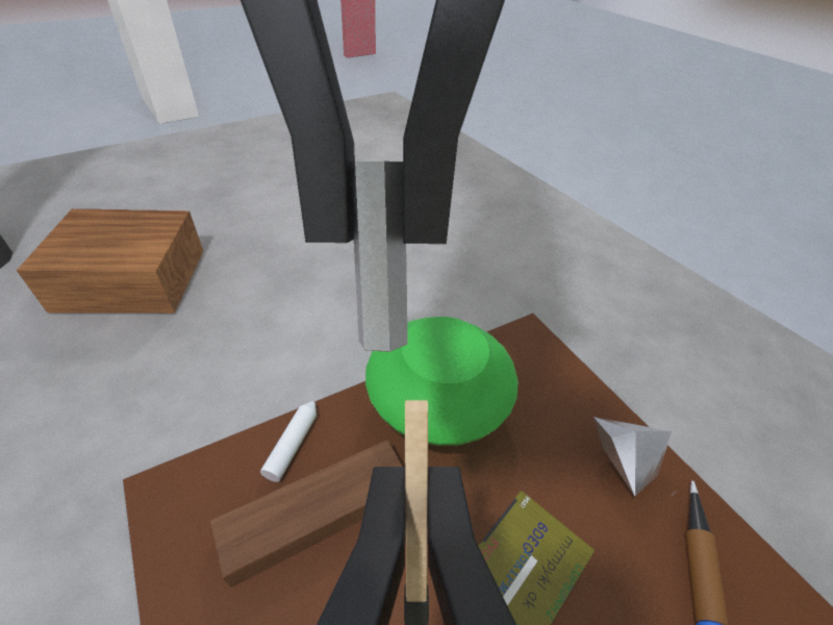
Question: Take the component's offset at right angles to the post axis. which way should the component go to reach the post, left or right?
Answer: right
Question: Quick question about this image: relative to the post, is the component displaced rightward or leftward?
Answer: It's displaced leftward.
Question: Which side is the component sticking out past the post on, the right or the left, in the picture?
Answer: left
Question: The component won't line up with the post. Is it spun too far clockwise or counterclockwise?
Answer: It's spun 19° too far counterclockwise.
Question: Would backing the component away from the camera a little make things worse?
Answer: No
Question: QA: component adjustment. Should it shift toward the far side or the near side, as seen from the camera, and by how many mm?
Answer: Far side, 3.1 mm
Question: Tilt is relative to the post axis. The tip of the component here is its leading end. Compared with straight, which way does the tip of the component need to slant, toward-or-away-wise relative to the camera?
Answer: Toward the camera
